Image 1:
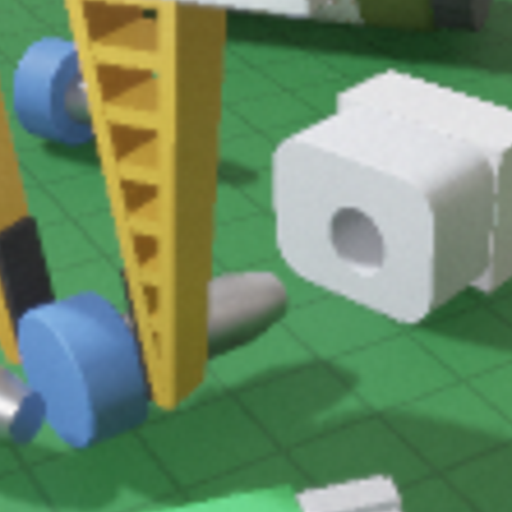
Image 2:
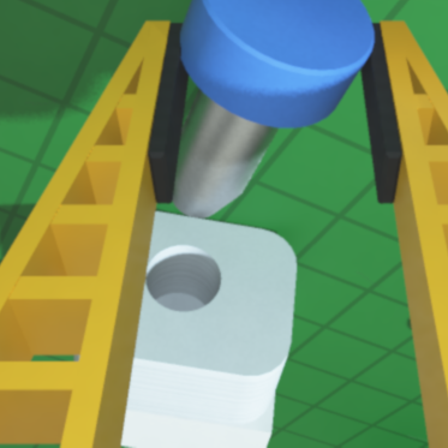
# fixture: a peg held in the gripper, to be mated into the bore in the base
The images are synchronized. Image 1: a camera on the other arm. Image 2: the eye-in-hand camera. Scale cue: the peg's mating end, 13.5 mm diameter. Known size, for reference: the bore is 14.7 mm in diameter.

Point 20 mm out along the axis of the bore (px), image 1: (290, 281)
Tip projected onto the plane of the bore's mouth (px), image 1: (356, 244)

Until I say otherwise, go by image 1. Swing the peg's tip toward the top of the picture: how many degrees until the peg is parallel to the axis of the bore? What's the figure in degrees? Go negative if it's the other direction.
8

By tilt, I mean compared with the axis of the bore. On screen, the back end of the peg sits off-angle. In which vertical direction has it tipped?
Up
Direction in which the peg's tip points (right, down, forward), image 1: [0.74, -0.35, 0.58]

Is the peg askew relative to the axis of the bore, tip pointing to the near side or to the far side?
Near side

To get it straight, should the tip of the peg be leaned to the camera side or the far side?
Lean it 8° to the far side.
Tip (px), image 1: (274, 294)

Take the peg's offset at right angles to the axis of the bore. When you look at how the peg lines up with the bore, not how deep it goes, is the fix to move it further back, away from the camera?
No
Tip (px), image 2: (195, 196)
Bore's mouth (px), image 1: (356, 240)
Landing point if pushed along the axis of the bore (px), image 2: (184, 273)
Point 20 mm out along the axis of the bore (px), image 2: (192, 215)
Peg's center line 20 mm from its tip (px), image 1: (183, 330)
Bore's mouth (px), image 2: (183, 277)
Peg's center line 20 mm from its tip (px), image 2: (231, 123)
